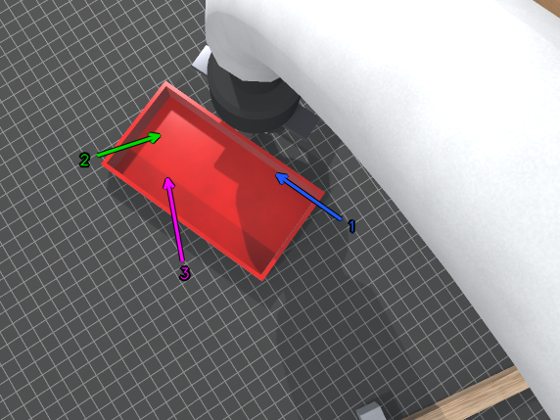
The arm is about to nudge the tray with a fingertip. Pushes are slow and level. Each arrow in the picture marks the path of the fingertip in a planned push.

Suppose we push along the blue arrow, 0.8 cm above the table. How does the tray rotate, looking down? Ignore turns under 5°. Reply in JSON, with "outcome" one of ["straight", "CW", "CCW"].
{"outcome": "CCW"}
